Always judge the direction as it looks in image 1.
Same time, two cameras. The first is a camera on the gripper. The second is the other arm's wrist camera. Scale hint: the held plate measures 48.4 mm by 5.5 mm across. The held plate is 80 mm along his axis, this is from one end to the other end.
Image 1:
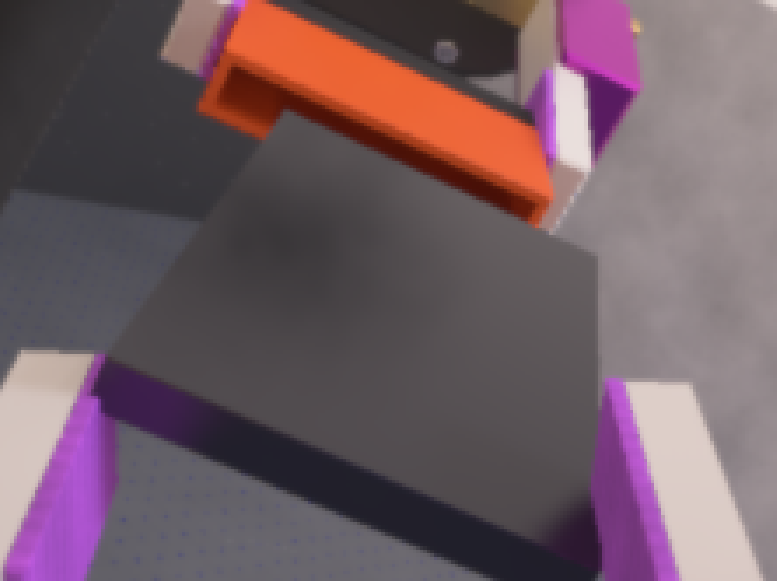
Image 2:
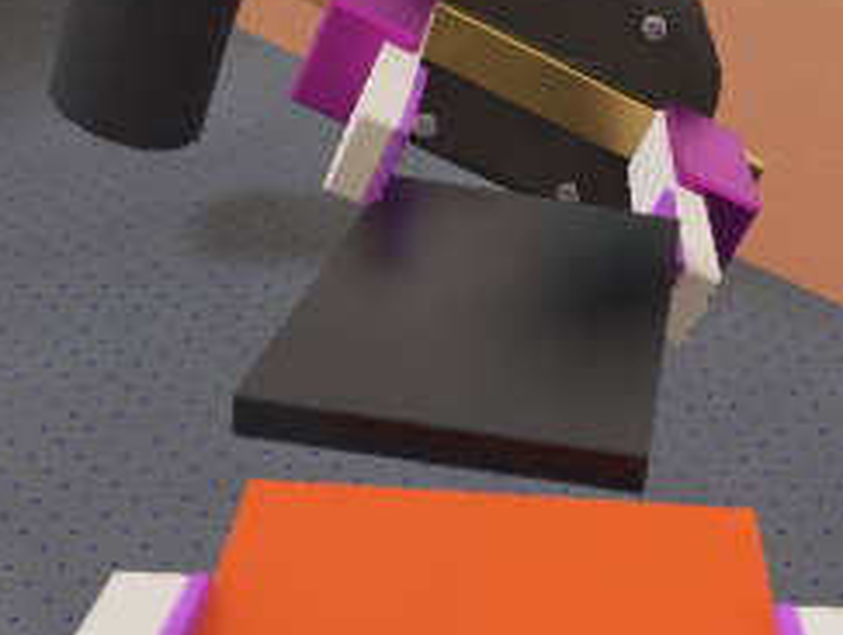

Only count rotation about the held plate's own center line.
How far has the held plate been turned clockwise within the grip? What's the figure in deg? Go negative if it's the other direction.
20

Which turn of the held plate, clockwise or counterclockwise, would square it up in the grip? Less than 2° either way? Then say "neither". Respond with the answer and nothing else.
Counterclockwise
